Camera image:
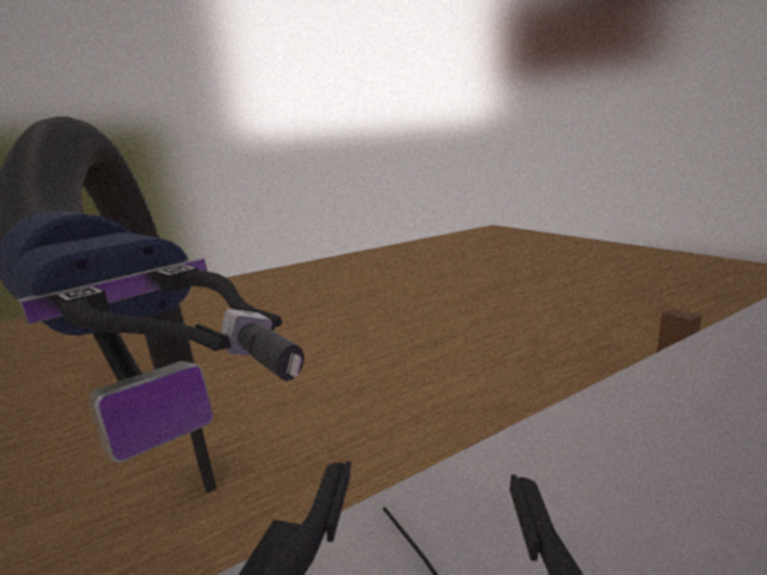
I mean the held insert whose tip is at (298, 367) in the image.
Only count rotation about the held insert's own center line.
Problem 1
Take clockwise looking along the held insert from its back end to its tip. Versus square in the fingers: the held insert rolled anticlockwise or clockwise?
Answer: Anticlockwise
